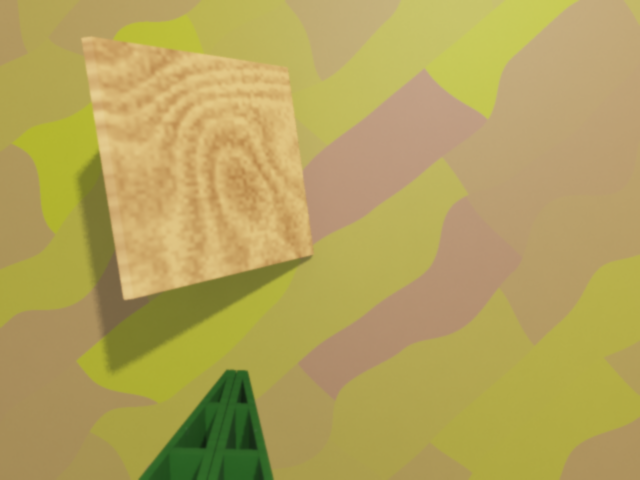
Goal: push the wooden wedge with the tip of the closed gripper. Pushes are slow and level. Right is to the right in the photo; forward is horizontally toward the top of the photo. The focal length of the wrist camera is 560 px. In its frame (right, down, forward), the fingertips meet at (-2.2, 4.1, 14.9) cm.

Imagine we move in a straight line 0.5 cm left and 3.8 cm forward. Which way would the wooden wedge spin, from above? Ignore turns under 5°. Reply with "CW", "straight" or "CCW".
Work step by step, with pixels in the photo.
The push goes from (237, 396) to (215, 254).
In the photo, it goes mostly up.
The center of mass is at (202, 171).
The push's line passes through the center of mass.
Pushing up, through the center of mass, slides it with almost no turn.
Answer: straight
